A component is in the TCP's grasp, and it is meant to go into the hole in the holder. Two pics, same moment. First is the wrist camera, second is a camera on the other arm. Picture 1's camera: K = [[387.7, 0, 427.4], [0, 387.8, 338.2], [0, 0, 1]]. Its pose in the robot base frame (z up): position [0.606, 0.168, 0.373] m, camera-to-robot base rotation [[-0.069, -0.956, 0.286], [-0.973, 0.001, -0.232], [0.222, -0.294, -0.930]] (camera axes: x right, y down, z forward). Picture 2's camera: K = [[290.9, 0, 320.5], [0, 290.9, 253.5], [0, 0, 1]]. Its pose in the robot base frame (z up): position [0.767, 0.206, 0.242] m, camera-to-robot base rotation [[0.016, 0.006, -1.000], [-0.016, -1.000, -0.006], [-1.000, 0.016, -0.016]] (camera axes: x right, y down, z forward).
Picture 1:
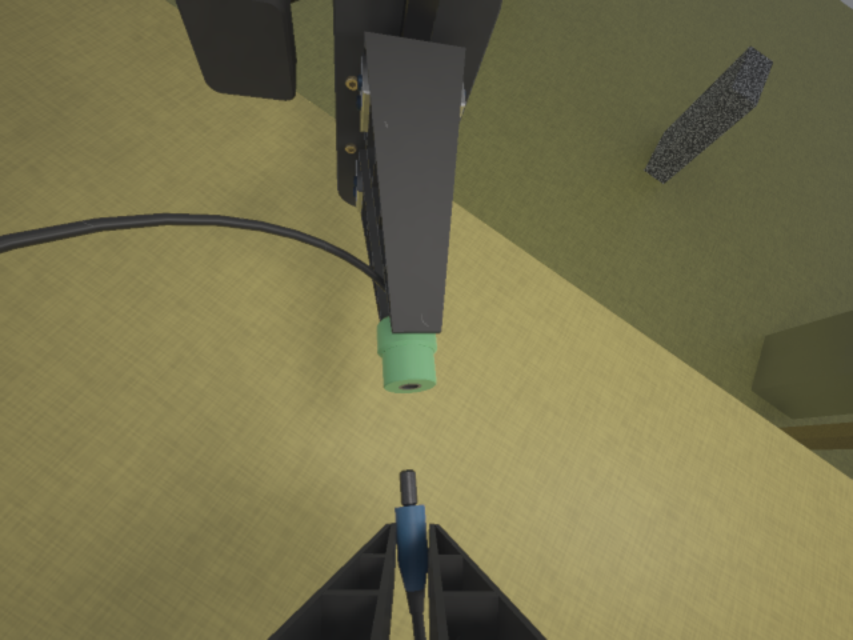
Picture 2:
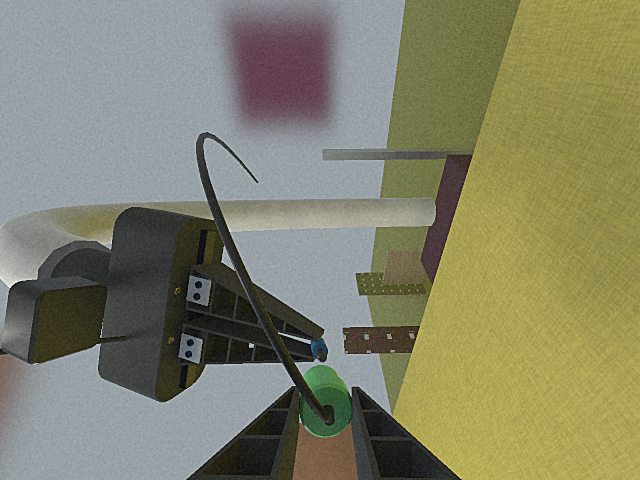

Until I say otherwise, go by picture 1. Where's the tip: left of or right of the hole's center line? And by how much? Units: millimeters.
left, 3.1 mm
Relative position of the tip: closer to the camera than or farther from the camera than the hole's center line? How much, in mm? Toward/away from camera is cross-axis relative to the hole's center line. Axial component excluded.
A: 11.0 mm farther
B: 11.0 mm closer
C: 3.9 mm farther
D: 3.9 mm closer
C
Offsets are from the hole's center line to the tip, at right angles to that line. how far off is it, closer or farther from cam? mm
farther, 3.9 mm
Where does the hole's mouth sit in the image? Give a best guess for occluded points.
(410, 386)
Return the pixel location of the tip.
(407, 470)
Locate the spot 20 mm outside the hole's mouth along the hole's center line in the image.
(414, 445)
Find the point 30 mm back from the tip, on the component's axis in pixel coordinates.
(414, 574)
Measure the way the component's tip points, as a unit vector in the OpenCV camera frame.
[-0.09, -0.92, 0.38]
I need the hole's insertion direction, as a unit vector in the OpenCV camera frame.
[-0.09, -0.92, 0.38]
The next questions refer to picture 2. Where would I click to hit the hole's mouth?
(320, 384)
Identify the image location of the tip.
(322, 358)
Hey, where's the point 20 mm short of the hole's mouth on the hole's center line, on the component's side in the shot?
(316, 367)
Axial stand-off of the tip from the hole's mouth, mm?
27.1 mm
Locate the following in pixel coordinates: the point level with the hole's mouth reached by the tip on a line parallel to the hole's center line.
(329, 378)
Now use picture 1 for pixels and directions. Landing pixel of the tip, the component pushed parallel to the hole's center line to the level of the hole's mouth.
(401, 390)
